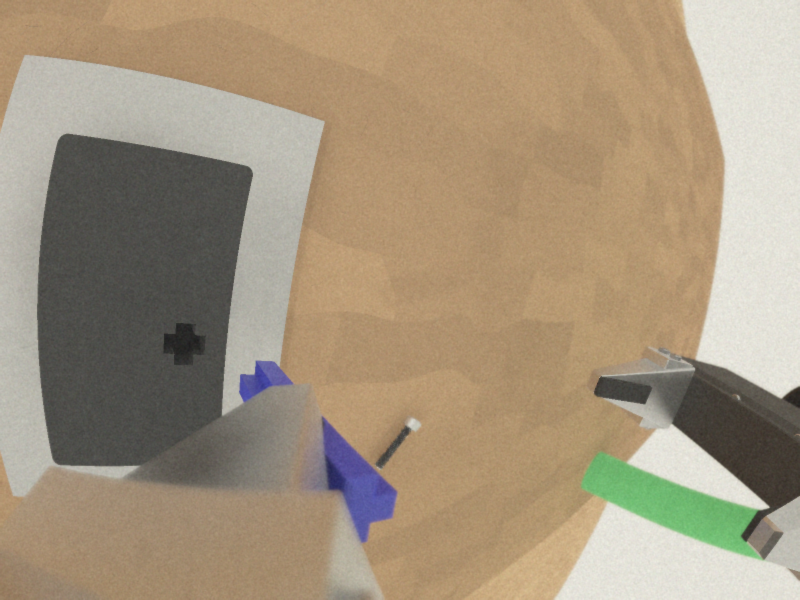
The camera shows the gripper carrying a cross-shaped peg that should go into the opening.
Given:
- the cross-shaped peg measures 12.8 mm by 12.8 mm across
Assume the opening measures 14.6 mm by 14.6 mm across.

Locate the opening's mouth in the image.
(184, 344)

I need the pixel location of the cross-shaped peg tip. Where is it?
(262, 382)

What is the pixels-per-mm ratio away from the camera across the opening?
2.8

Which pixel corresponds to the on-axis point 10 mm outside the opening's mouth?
(188, 354)

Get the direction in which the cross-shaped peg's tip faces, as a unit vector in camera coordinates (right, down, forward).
[-0.53, -0.14, 0.83]

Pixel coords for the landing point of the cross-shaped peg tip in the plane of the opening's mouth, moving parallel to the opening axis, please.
(230, 341)

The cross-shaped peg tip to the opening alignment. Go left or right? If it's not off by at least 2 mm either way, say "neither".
Left

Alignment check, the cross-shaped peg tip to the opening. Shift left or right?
Left

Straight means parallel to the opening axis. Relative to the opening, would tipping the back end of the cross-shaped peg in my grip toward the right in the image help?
Yes

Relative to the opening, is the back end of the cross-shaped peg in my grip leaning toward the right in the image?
No

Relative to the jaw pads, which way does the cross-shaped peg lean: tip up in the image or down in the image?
Down

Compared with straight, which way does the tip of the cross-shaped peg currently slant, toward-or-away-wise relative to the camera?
Away from the camera

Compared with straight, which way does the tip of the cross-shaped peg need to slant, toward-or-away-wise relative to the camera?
Toward the camera

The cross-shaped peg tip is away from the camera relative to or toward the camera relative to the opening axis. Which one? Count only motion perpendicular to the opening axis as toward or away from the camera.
Away

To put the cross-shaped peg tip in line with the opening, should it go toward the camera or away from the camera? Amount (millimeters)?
Toward, 7.5 mm

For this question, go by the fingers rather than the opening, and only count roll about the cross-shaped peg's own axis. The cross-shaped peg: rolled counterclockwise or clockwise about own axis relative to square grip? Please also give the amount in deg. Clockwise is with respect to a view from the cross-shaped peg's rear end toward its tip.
Clockwise, 24 deg
